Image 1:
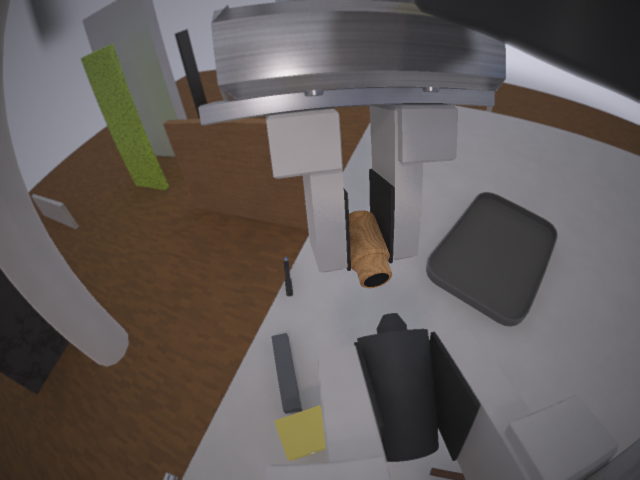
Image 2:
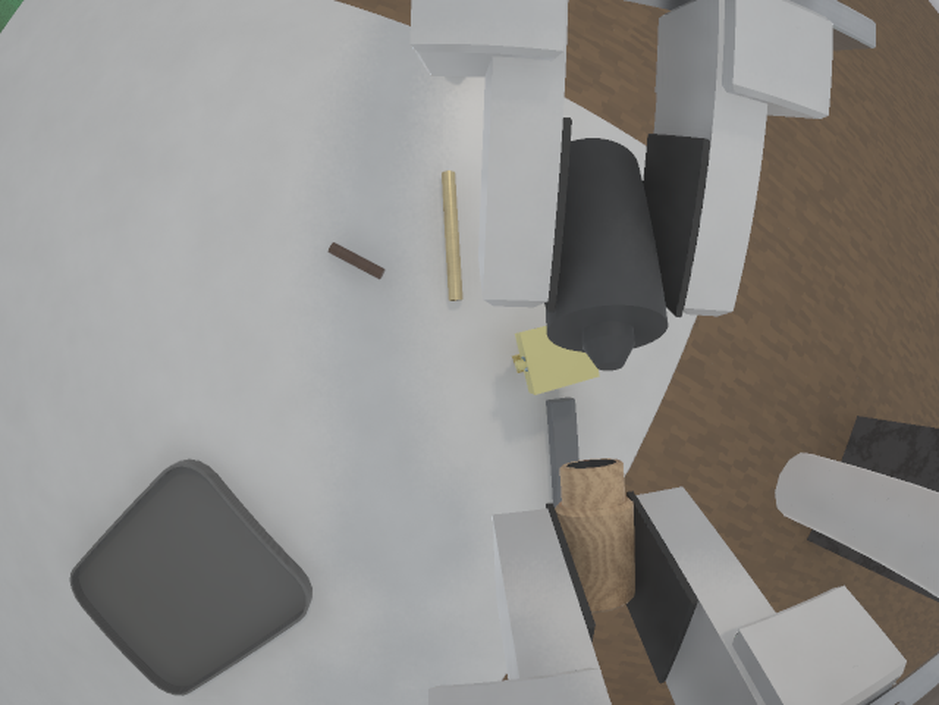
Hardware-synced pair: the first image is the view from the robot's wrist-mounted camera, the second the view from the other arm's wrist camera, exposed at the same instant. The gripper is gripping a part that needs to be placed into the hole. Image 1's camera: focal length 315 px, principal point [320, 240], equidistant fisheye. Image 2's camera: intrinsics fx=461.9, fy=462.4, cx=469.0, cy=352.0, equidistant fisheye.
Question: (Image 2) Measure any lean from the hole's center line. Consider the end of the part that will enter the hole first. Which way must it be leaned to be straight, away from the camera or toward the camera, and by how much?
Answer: Away from the camera, 15°
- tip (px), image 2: [610, 366]
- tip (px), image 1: [390, 314]
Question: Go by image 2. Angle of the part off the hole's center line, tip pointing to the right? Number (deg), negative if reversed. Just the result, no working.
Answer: -3
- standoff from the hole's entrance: 17.2 mm
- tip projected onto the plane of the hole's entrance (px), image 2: [618, 468]
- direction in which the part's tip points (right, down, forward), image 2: [-0.03, 0.94, -0.34]
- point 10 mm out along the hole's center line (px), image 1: [384, 305]
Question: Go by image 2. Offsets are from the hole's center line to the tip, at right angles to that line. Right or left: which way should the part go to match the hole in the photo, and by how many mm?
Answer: Left, 4.8 mm
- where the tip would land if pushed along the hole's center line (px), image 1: [374, 267]
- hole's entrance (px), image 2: [591, 463]
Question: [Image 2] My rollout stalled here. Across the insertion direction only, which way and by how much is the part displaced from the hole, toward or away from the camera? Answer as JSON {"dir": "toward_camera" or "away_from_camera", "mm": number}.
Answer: {"dir": "toward_camera", "mm": 8.0}
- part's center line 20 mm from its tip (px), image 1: [397, 380]
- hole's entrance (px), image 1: [376, 280]
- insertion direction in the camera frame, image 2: [0.08, 0.99, -0.10]
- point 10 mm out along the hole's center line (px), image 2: [587, 410]
